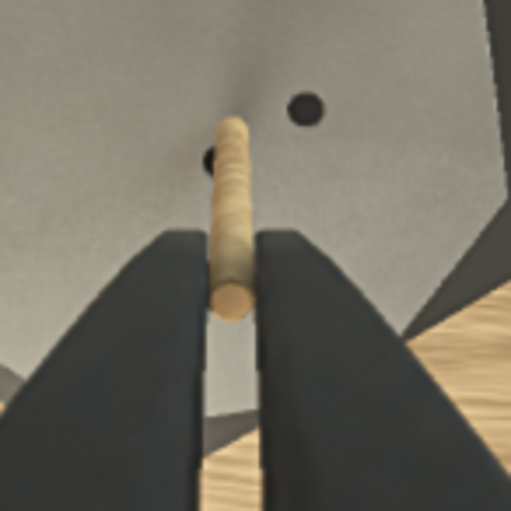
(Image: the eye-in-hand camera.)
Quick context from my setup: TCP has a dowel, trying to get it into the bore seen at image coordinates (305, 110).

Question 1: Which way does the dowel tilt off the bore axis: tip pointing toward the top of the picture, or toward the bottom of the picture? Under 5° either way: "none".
none
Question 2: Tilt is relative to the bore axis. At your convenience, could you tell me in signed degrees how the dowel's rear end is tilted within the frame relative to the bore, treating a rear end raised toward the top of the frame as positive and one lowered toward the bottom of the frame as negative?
-3°
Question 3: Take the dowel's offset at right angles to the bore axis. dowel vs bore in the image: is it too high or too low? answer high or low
low
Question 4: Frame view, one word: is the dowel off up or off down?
down
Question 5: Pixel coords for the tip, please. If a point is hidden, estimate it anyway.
(232, 131)
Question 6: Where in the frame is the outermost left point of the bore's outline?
(287, 110)
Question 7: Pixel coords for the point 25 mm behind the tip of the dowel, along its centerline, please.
(231, 179)
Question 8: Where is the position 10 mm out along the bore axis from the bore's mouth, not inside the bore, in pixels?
(309, 123)
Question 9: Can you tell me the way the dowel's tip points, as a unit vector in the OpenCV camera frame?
[0.00, -0.37, 0.93]
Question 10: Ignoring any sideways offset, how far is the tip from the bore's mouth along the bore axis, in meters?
Unclear when looking along the axis: probably 0.0000 to 0.0160 m. A look from the side would settle it.
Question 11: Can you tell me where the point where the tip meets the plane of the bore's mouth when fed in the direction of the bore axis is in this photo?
(232, 131)
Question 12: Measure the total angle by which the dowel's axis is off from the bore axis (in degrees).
3
